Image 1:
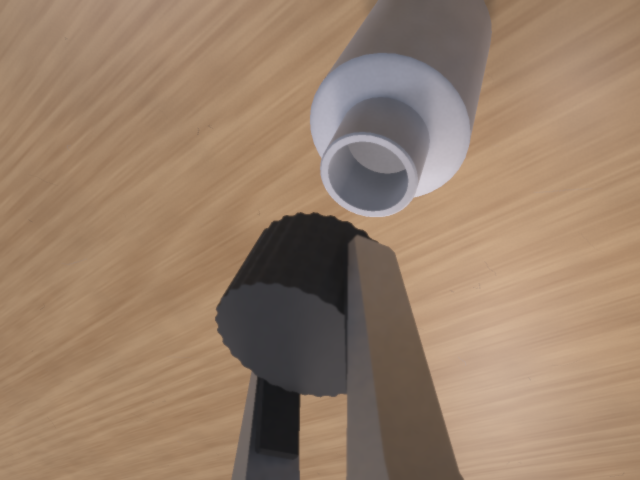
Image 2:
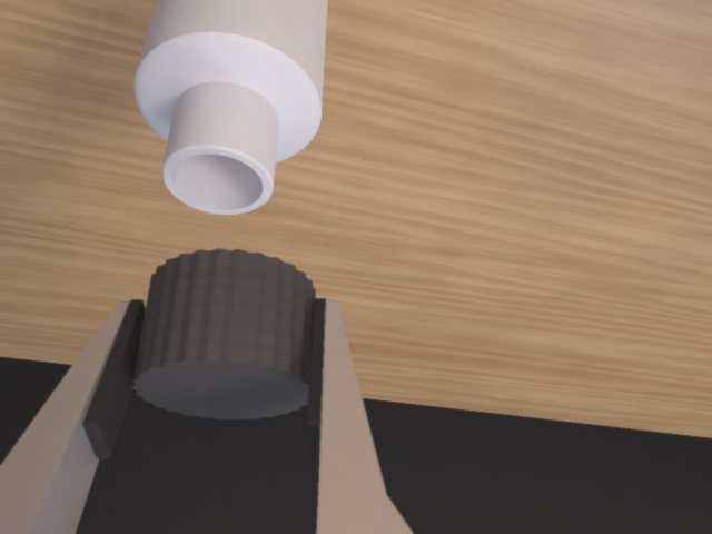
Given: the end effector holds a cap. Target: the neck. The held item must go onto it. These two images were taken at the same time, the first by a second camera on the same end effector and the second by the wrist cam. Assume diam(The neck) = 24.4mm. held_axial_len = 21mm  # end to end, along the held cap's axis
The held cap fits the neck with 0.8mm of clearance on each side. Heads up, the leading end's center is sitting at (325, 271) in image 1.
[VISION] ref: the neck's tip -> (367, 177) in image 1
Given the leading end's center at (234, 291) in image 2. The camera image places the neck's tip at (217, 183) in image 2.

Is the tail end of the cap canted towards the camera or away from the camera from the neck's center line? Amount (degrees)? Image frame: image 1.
1 deg away
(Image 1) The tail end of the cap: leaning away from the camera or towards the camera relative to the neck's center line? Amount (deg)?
1 deg away
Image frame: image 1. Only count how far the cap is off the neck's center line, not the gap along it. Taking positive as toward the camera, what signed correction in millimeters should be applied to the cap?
+7.2 mm
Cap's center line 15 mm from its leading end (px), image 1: (301, 321)
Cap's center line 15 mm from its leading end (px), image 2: (227, 362)
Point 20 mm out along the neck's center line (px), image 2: (205, 261)
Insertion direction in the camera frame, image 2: [0.01, -0.86, 0.51]
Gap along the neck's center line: 27.8 mm
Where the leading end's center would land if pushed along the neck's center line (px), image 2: (248, 179)
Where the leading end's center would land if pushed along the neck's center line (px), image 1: (356, 198)
